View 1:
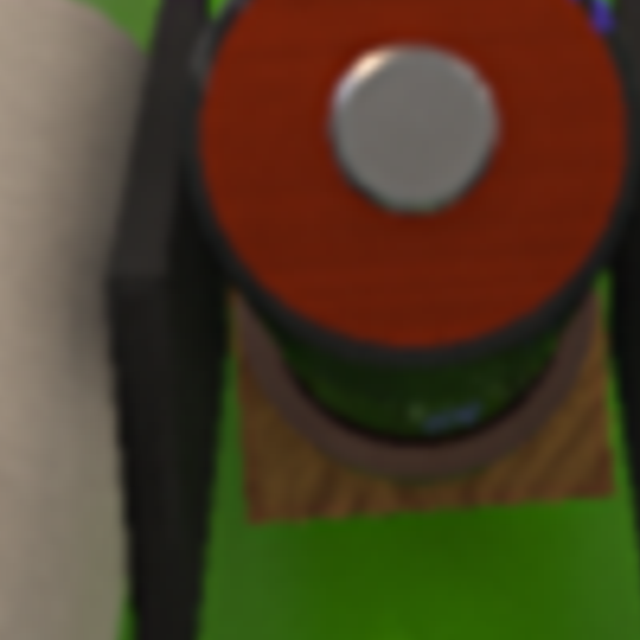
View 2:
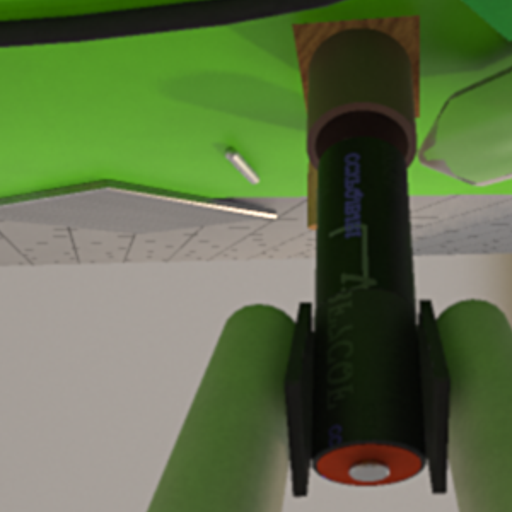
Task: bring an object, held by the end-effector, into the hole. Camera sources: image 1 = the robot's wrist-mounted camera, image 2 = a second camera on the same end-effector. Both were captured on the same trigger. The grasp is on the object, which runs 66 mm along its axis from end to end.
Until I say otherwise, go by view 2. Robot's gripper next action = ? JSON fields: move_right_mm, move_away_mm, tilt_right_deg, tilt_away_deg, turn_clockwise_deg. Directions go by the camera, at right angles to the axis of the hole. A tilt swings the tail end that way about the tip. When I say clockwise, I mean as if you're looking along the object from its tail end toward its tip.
{"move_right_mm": 0.0, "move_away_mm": 0.0, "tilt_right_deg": 0, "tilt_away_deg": 0, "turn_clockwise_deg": 0}
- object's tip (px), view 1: [416, 287]
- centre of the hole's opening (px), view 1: [417, 296]
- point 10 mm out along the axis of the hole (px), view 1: [416, 282]
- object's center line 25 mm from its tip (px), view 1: [415, 244]
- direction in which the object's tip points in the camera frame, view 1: [0.00, 0.13, 0.99]
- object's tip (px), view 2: [362, 169]
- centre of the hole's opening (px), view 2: [361, 147]
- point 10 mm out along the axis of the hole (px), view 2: [362, 182]
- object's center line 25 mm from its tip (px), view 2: [364, 266]
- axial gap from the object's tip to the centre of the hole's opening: 6.4 mm
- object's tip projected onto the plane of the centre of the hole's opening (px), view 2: [361, 147]
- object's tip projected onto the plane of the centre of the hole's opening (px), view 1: [417, 296]

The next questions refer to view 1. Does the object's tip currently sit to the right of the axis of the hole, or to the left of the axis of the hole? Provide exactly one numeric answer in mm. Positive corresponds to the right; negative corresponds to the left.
0.0
